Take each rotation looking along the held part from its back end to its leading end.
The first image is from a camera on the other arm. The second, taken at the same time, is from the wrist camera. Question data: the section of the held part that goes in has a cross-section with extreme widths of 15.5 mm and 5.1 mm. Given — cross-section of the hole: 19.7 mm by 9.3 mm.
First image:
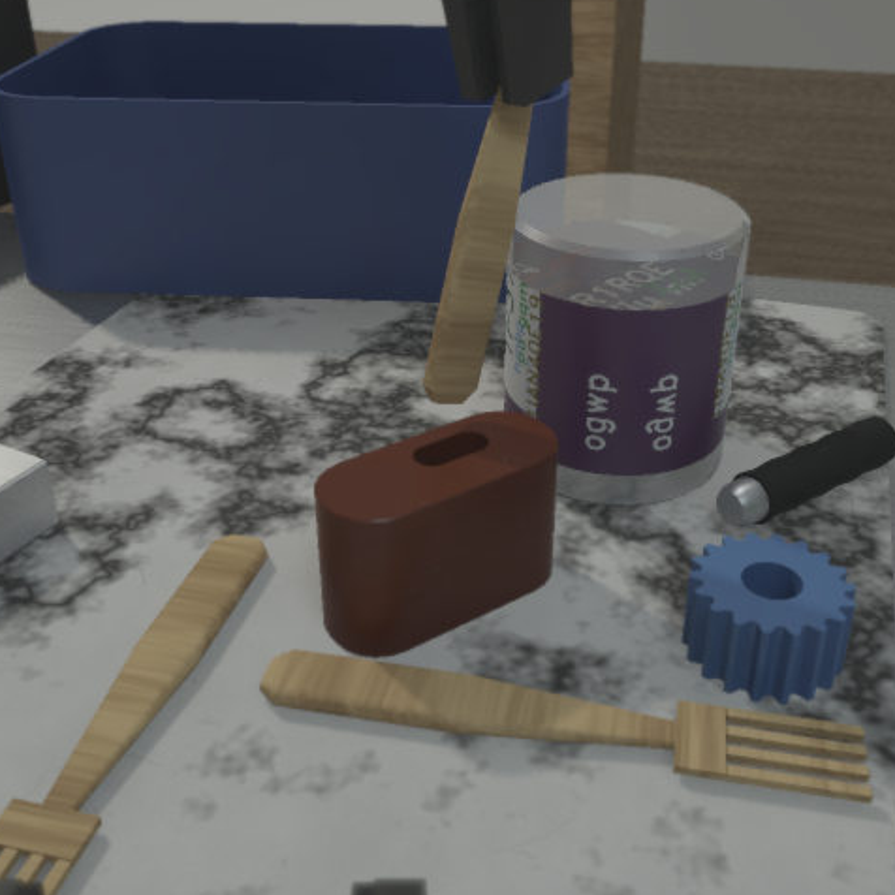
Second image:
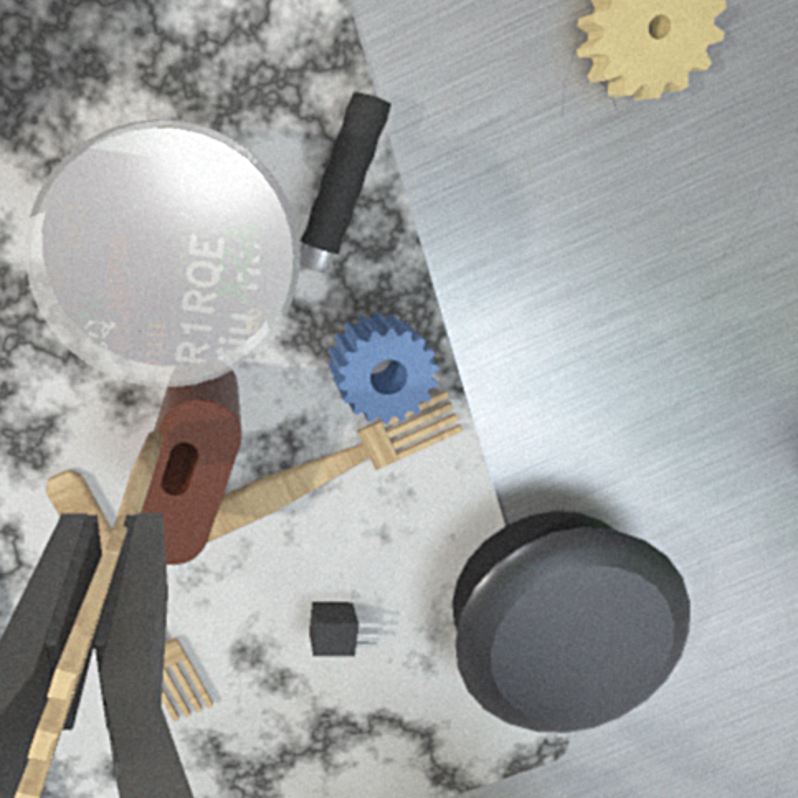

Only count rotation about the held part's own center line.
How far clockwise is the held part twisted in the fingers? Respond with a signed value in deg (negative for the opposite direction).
17
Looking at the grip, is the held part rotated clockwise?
Yes
